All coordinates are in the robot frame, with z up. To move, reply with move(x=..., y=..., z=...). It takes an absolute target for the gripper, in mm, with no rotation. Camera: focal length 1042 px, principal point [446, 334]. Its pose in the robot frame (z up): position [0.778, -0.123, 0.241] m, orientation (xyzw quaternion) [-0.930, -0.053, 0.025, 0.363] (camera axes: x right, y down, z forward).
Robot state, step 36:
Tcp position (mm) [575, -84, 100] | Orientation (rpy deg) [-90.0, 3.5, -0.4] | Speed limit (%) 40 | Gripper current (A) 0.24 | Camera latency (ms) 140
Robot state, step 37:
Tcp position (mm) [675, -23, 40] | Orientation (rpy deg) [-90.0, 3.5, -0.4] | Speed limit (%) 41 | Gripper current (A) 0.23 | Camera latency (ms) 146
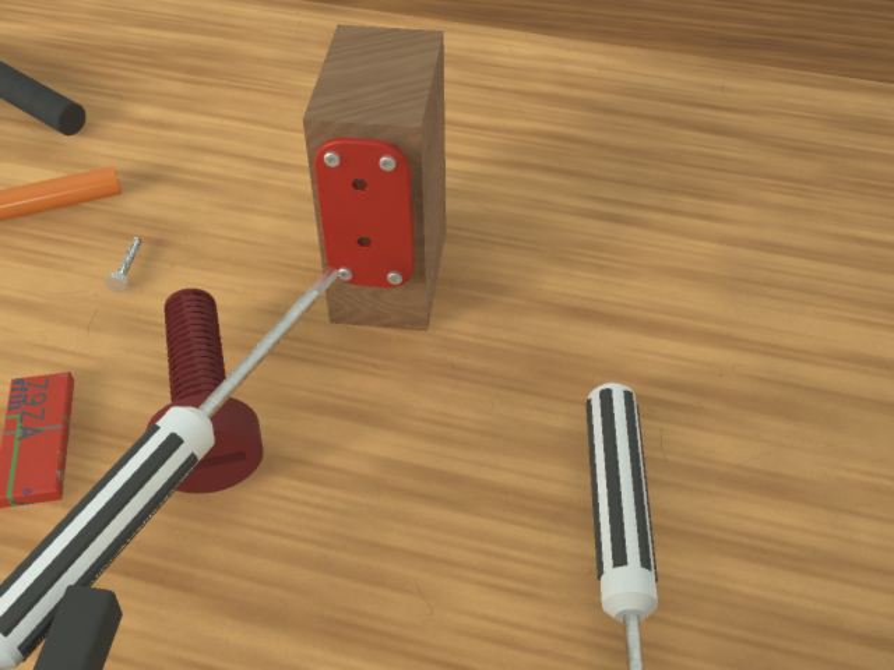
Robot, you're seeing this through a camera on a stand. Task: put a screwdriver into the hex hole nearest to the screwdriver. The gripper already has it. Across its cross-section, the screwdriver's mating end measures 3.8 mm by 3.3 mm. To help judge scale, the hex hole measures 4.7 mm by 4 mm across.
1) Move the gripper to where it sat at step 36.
move(x=575, y=-84, z=100)

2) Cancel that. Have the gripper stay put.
move(x=675, y=-23, z=40)

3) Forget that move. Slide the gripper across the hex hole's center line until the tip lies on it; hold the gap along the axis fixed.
move(x=681, y=-23, z=40)
